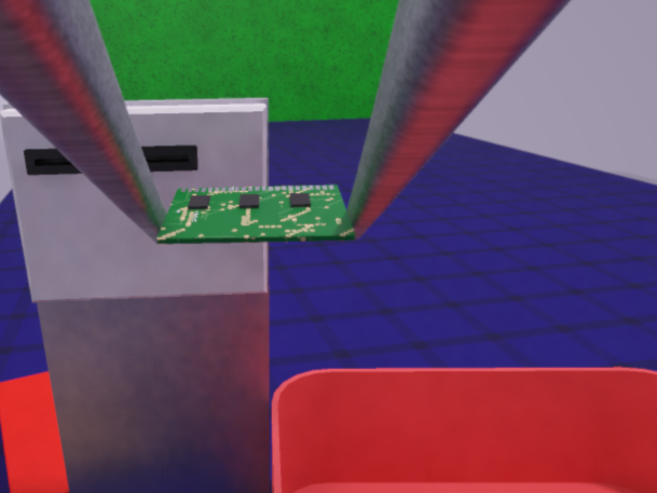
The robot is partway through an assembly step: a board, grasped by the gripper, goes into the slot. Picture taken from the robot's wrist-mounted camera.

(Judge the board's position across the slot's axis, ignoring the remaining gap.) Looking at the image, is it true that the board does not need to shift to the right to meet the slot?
Yes
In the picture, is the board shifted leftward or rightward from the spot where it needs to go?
It's shifted rightward.
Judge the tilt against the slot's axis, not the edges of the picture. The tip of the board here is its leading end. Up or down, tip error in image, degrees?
Up 5°
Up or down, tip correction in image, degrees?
Down 5°
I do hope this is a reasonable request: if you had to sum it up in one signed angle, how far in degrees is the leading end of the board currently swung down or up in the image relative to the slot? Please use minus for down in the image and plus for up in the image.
+5°
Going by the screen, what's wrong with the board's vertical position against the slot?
It's low
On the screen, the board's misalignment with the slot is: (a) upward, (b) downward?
(b) downward
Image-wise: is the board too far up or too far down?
Too far down
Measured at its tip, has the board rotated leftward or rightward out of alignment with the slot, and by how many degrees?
Rightward, 5°
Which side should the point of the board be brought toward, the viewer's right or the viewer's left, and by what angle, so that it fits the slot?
The viewer's left, 5°
